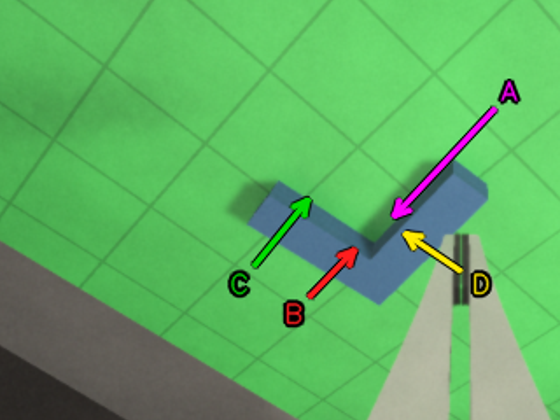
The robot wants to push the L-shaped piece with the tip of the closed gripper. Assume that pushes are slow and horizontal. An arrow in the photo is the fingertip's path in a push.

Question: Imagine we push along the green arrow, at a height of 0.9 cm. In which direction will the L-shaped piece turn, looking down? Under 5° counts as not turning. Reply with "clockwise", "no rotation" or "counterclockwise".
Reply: clockwise
